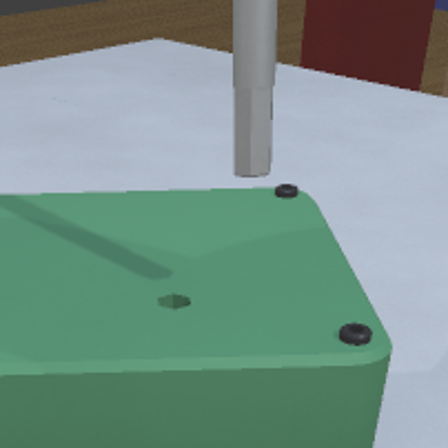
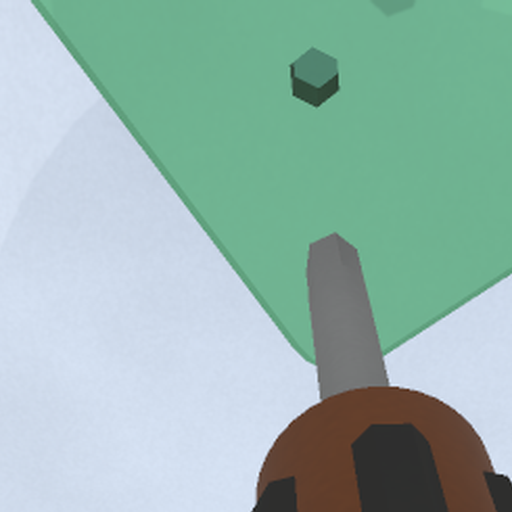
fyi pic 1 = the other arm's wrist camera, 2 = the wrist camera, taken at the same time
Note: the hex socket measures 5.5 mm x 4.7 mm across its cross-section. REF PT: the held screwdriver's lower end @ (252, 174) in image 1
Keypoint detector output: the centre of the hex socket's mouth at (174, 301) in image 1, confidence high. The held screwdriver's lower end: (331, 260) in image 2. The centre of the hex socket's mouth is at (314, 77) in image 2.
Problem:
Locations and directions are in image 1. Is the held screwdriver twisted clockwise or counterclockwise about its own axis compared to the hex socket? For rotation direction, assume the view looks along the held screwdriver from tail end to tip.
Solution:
Clockwise
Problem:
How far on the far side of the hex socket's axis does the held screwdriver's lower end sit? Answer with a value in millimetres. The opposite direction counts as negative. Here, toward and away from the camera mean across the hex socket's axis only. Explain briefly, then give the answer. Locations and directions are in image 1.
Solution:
Image 1: tip at (252, 174), hex socket at (174, 301)
Image 2: tip at (331, 260), hex socket at (314, 77)
Let g be the gap along the axis, d the offset away from image 1's camera, and s the offset to the right in image 1
s ≈ 10.1 mm
In image 1 it looks 15.7 mm out along the axis: 0.92 g + 0.4 d - 0.02 s = 15.7
In image 2 it looks 3.1 mm across the axis (right is positive): 0.82 d + 0.57 s = 3.1
Solving: g = 18.7 mm, d = -3.2 mm
Answer: -3.2
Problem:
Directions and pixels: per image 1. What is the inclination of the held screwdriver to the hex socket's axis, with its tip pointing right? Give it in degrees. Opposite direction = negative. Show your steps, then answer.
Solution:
Tip at (252, 174)
10 mm back along its center line: (253, 86)
If it were straight, that would be at (258, 87)
The difference has a component of 4.4 px left
At about 8.22 px/mm, that's 4.4 / 8.22 = 0.5 mm
Its tail end leans asin(0.5 / 10) = 3° that way, so its tip points right
Answer: 3
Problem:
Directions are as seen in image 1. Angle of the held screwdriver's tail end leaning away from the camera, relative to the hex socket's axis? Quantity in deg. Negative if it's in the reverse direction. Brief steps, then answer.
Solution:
If it were straight, the held screwdriver would be seen about 74° from end-on
It's seen about 80° from end-on
Its tail end leans 80 - 74 = 6° away from the camera, so its tip points towards the camera
Answer: 6
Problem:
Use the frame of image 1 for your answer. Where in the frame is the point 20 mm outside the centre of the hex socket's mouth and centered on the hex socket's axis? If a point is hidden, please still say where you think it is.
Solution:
(175, 156)
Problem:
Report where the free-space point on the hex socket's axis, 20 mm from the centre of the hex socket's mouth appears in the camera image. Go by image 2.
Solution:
(308, 147)
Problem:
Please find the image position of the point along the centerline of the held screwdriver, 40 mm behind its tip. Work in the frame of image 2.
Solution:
(363, 441)
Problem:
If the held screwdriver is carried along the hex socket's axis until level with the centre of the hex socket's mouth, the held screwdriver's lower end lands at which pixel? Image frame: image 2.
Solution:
(334, 186)
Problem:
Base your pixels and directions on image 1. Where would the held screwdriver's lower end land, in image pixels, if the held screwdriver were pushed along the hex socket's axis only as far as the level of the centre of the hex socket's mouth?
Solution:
(243, 312)
